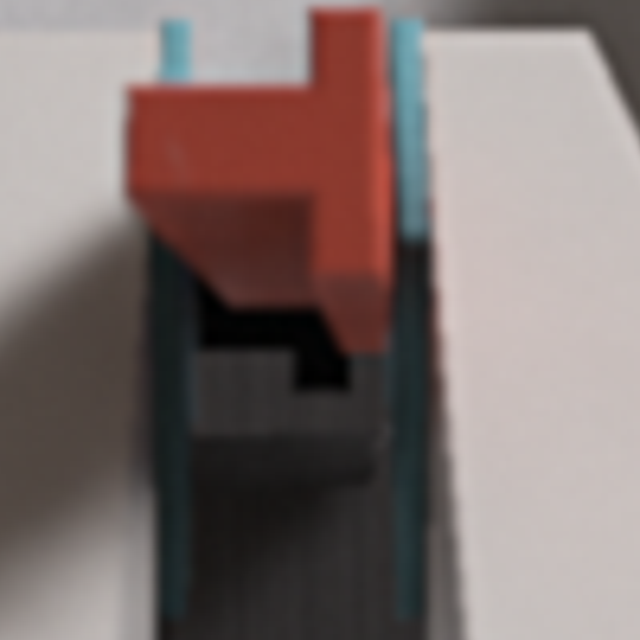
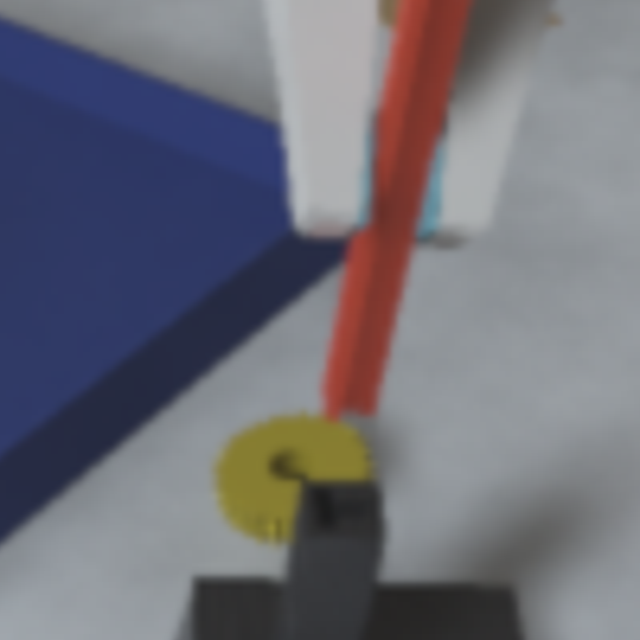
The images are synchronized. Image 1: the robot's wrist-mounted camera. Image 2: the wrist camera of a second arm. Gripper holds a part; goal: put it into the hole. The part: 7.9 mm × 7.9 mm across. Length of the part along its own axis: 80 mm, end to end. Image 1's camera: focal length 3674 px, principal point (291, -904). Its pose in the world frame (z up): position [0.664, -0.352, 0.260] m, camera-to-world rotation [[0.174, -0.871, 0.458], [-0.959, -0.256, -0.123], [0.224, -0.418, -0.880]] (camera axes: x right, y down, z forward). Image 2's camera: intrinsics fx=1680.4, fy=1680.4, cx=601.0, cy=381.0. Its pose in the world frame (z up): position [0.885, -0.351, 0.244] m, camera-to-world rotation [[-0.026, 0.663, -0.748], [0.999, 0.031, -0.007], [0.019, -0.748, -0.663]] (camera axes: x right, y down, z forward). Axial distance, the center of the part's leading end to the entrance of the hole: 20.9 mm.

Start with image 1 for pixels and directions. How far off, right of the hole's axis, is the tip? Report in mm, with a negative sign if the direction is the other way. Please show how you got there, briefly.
Tip at (312, 270), hole at (269, 309)
Gap along the axis ≈ 20.9 mm
Pushed straight in, it lands at (310, 320)
Its miss has a component of 41.4 px right
Scale that way ≈ 17.89 px/mm
Offset = 41.4 / 17.89 = 2.3 mm
Final answer: 2.3

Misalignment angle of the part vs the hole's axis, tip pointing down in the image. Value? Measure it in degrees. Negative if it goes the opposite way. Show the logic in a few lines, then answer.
Tip at (312, 270)
50 mm back along its center line: (282, 203)
If it were straight, that would be at (319, 95)
The difference has a component of 108.0 px down in the image
At about 26.9 px/mm, that's 108.0 / 26.9 = 4.0 mm
Its rear end leans asin(4.0 / 50) = 5° that way, so its tip points up in the image
Final answer: -5

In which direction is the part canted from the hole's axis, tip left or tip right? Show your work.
Tip at (312, 270)
50 mm back along its center line: (282, 203)
If it were straight, that would be at (319, 95)
The difference has a component of 37.3 px left
At about 26.19 px/mm, that's 37.3 / 26.19 = 1.4 mm
Its rear end leans asin(1.4 / 50) = 2° that way, so its tip points right
Final answer: Right
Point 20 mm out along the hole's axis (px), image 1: (267, 260)
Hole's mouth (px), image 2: (343, 508)
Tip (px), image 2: (348, 407)
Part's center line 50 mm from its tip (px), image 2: (411, 115)
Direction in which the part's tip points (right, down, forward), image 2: [-0.25, 0.80, 0.54]
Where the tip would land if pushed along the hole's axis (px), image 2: (329, 505)

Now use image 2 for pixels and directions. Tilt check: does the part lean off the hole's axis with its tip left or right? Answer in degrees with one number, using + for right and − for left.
-1
